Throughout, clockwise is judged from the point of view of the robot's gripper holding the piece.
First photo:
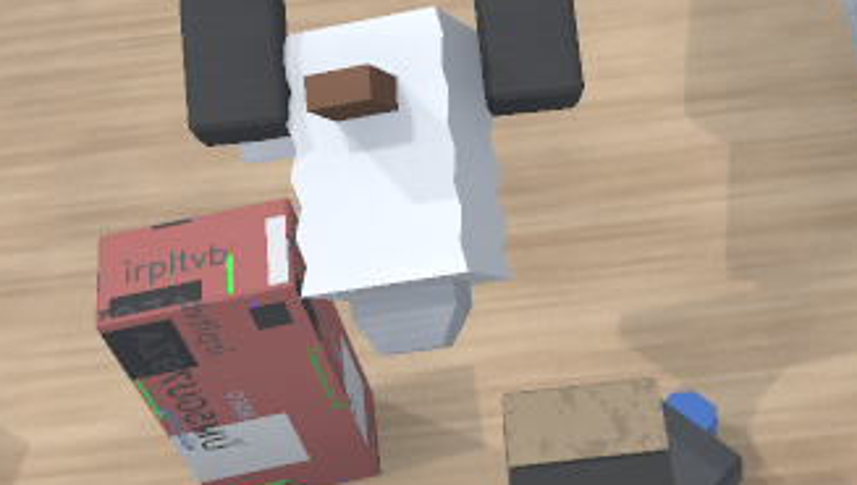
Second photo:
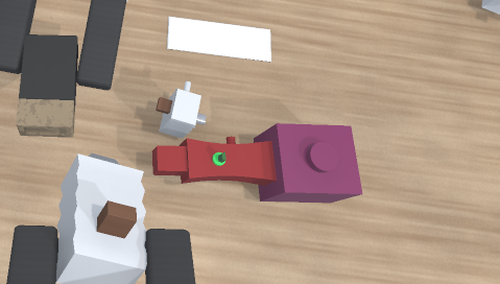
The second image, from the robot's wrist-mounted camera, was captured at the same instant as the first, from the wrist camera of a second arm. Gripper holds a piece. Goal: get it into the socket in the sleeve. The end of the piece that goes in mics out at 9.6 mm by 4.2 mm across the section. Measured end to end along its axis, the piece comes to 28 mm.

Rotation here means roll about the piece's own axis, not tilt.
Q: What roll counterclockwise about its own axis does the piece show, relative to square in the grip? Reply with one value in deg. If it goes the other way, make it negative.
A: -20
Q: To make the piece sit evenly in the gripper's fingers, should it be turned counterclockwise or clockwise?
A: Counterclockwise
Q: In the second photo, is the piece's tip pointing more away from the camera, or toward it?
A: Away
